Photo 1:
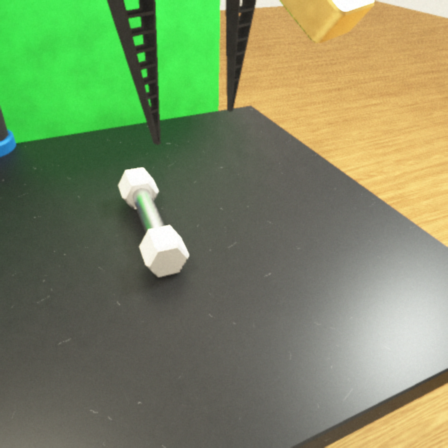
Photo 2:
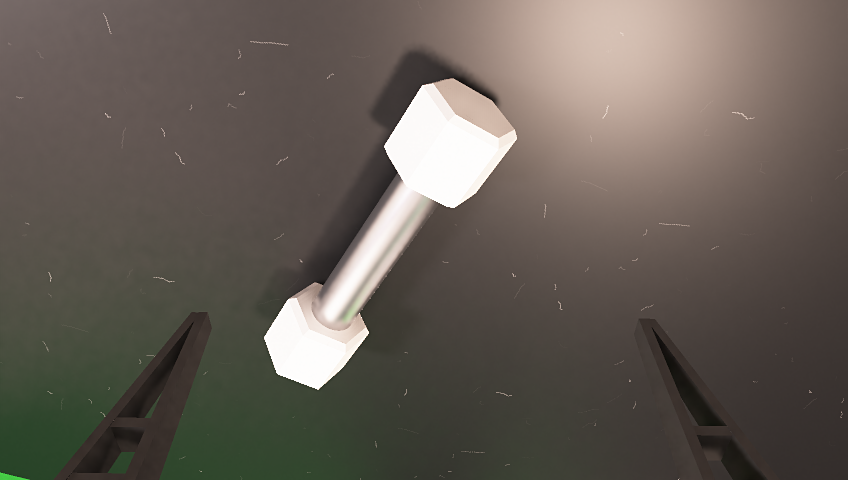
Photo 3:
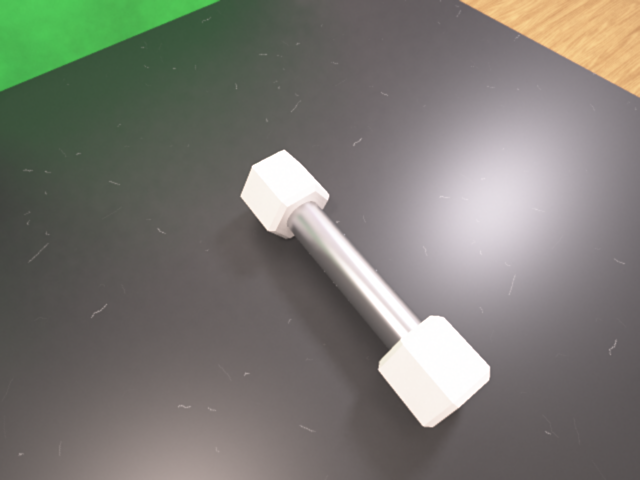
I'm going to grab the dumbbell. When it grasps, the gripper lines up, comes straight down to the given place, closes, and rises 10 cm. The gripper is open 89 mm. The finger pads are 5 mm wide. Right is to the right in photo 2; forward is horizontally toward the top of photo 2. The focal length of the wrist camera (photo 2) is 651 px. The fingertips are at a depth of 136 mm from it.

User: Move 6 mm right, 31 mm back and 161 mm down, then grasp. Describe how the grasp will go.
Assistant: It slips out as the fingers close.

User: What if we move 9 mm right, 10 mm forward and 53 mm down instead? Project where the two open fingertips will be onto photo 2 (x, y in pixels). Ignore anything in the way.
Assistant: [291, 151] and [628, 156]

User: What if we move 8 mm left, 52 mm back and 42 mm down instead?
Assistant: [255, 346] and [544, 351]

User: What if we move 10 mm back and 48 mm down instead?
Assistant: [263, 226] and [585, 230]

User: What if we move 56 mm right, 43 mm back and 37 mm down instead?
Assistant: [463, 339] and [768, 344]

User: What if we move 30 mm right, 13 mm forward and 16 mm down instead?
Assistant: [355, 224] and [766, 230]

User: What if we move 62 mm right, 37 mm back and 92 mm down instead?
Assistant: [475, 215] and [726, 218]

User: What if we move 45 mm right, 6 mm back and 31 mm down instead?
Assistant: [427, 252] and [780, 257]
